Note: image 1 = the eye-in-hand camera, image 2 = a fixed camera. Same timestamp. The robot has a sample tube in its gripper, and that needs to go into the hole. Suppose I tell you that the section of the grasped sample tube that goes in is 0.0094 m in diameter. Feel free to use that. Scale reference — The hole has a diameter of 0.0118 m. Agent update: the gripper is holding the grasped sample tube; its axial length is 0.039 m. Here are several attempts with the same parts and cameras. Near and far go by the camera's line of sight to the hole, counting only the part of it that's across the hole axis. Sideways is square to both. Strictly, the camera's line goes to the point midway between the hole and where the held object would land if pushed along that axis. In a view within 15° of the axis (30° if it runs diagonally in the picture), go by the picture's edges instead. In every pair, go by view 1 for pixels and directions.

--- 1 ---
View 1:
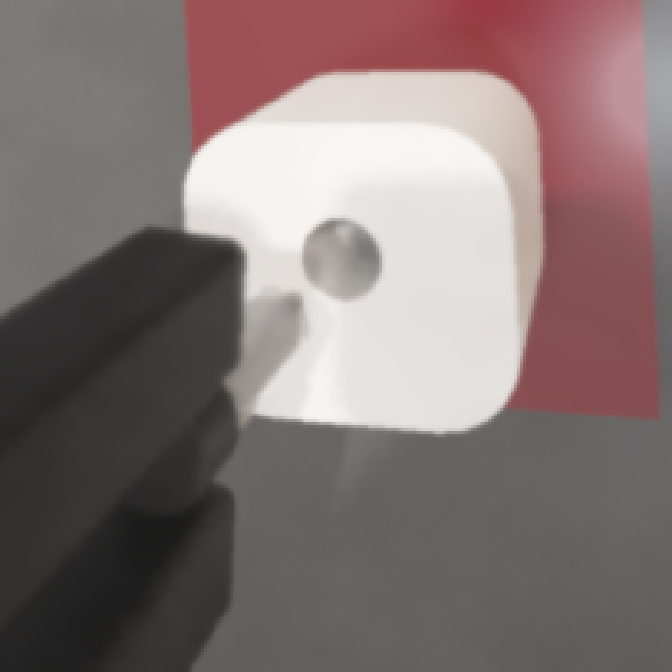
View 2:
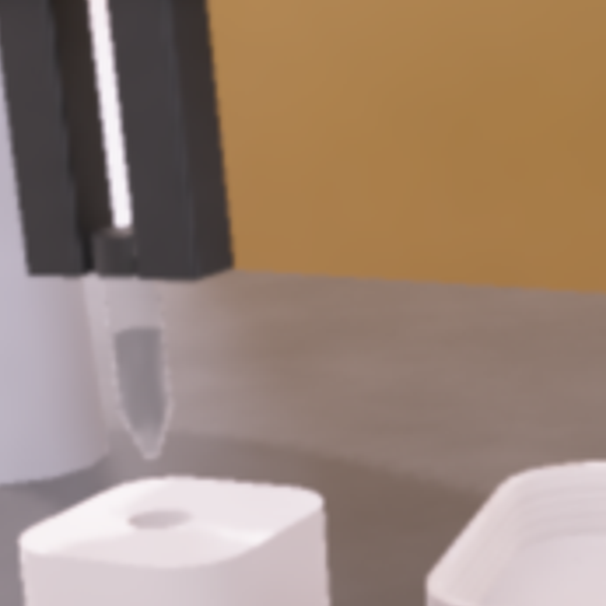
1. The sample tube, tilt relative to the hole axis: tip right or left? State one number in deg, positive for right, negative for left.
1
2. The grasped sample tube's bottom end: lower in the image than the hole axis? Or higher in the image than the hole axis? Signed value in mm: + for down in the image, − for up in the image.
1.3
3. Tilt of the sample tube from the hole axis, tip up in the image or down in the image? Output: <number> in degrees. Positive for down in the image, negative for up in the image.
1
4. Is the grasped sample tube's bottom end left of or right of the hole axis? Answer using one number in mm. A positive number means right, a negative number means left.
-2.8

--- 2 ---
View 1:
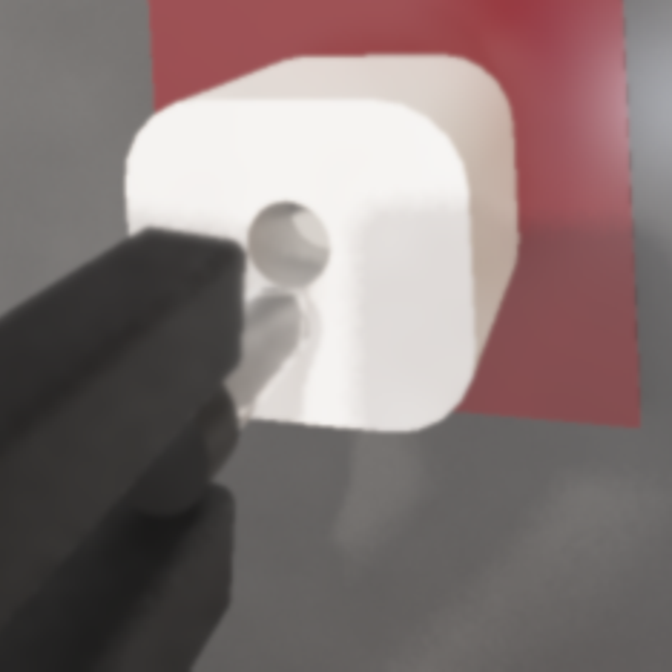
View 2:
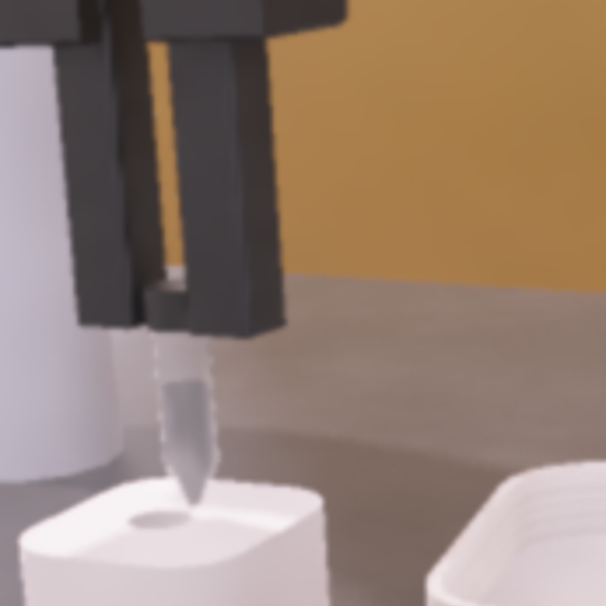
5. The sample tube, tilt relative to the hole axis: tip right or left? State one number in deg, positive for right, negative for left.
0
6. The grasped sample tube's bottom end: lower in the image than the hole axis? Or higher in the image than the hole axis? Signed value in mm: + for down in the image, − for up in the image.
6.3
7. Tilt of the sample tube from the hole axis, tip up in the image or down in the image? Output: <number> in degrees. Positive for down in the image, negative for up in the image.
0
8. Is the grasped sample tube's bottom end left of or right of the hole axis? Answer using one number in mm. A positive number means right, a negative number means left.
1.7

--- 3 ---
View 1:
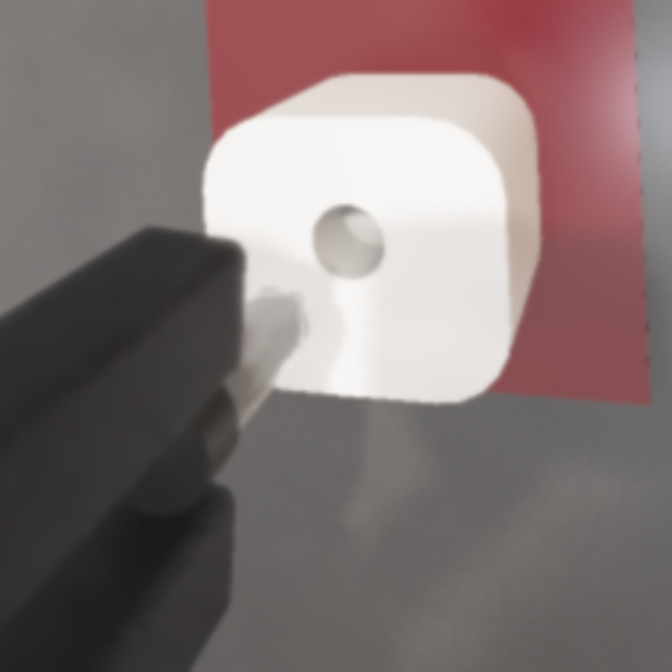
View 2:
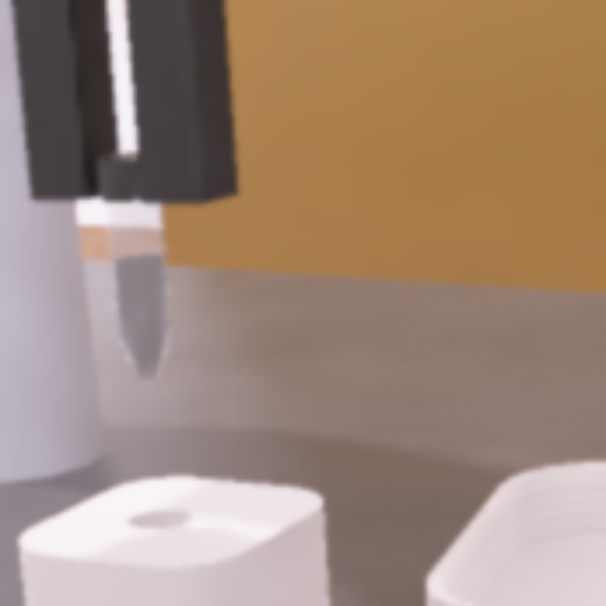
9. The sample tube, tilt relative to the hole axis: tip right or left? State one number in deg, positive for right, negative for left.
0
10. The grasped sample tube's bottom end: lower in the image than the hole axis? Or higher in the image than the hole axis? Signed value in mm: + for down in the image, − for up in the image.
0.0
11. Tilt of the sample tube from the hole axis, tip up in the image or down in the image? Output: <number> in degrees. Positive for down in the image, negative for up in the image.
0
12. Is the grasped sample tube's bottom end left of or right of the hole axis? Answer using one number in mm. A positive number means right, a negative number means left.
0.0

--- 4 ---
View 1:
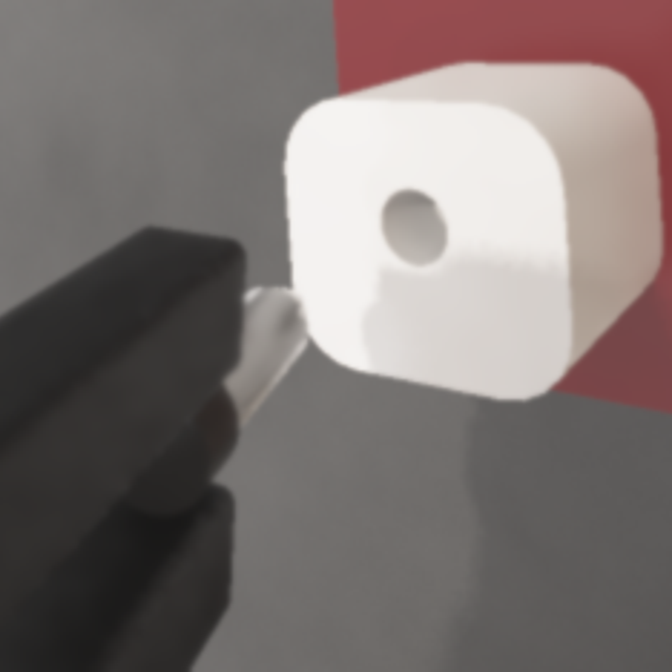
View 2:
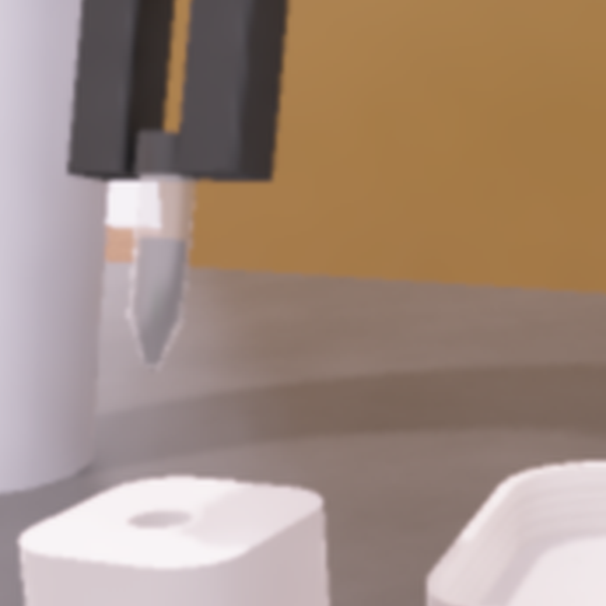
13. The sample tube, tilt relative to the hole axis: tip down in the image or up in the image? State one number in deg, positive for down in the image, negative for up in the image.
-9
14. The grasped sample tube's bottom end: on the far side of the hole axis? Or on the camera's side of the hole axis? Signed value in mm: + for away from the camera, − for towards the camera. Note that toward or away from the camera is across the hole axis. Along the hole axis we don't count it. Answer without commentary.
3.1
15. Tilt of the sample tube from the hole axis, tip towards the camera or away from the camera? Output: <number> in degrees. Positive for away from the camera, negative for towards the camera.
14
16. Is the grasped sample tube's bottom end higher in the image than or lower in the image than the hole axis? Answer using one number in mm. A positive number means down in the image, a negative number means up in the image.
0.9

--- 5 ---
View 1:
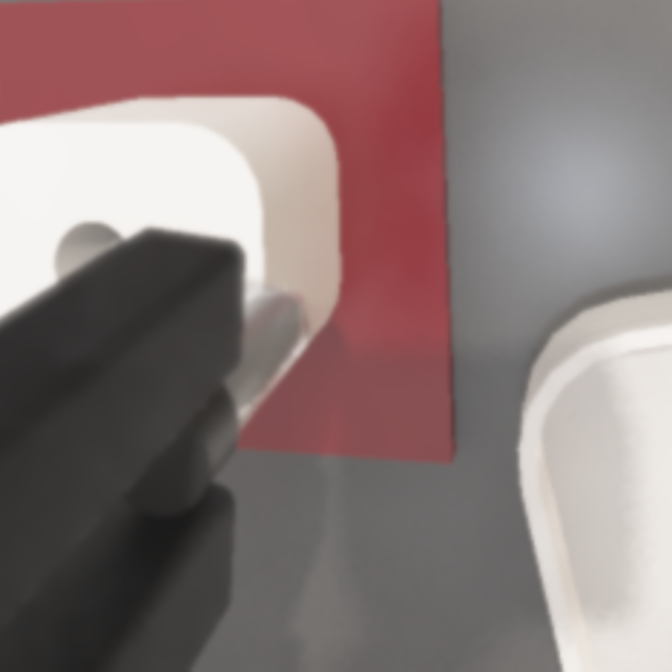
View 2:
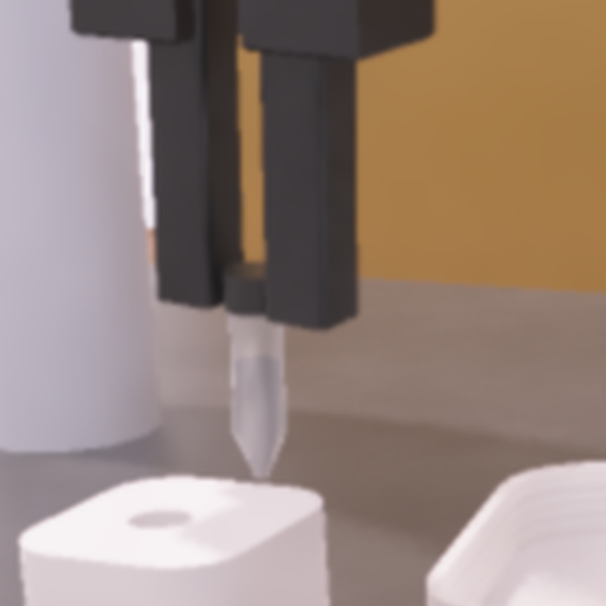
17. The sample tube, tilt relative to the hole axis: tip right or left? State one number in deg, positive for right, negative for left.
4
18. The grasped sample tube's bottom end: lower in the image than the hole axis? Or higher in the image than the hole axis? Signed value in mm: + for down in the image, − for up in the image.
2.8
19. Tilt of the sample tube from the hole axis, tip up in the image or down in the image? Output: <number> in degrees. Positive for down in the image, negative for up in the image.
-5
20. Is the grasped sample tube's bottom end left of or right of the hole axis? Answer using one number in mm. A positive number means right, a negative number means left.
28.4
